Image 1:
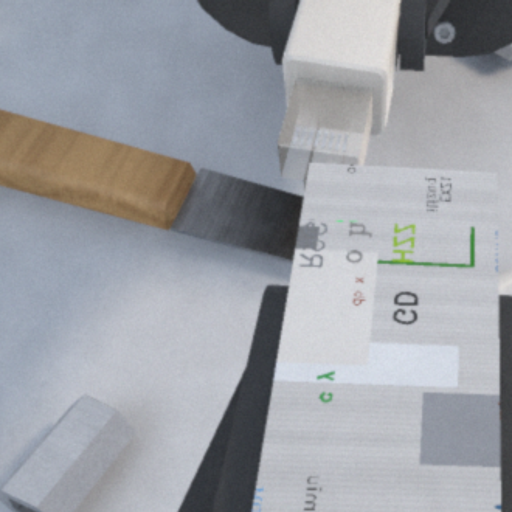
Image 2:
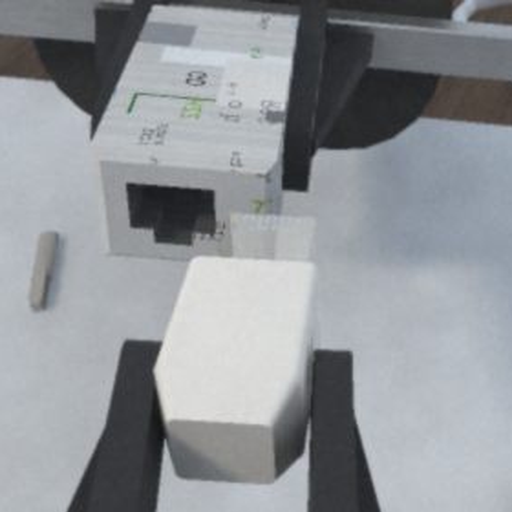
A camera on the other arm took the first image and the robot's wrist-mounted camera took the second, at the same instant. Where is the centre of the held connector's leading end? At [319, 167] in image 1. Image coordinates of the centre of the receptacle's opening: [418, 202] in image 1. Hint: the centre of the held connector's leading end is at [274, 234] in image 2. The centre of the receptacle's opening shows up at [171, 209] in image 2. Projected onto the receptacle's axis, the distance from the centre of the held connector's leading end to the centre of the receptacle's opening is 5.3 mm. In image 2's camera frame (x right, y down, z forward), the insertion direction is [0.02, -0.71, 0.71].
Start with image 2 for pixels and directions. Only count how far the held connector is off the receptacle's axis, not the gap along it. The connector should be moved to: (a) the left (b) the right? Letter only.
a

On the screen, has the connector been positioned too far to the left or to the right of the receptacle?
It has been positioned too far to the right.

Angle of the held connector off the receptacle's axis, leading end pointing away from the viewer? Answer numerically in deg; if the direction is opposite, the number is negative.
-1.0

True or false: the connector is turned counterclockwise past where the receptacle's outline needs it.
True

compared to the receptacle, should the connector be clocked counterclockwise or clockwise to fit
clockwise

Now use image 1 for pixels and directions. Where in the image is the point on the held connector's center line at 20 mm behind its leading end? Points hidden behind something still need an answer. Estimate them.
[340, 78]

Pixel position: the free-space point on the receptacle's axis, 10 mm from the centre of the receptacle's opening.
[421, 153]

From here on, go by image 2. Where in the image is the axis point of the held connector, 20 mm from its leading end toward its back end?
[252, 326]

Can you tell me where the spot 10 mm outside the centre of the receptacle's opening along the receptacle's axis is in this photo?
[160, 249]

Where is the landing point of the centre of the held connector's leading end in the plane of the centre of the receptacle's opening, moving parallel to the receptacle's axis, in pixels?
[276, 214]

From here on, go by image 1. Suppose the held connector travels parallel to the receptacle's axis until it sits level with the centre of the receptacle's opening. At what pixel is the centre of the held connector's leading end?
[315, 194]

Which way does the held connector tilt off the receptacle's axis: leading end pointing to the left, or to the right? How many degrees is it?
left, 3.2°

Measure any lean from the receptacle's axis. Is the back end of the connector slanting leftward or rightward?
It slants rightward.

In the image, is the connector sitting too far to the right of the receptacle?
No
